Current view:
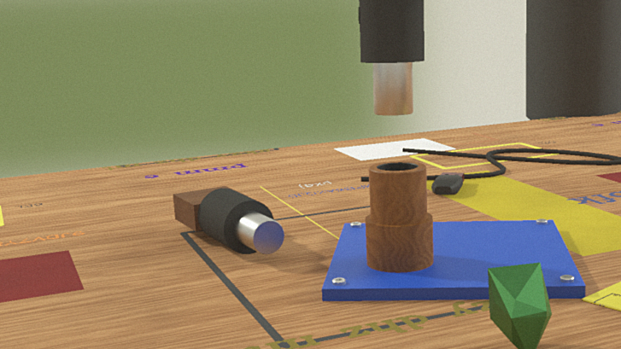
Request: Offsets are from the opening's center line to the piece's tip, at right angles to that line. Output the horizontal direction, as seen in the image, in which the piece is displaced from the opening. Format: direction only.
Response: left

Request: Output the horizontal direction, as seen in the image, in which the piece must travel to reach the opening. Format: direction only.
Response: right

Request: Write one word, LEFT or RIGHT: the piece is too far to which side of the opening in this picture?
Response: LEFT

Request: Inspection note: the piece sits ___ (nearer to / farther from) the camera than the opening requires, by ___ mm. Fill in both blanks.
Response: Nearer to, 3 mm

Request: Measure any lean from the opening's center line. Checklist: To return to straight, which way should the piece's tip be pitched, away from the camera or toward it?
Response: The tip should be pitched 2° away from the camera.

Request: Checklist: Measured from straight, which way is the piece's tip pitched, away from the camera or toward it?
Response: The tip is pitched 2° toward the camera.
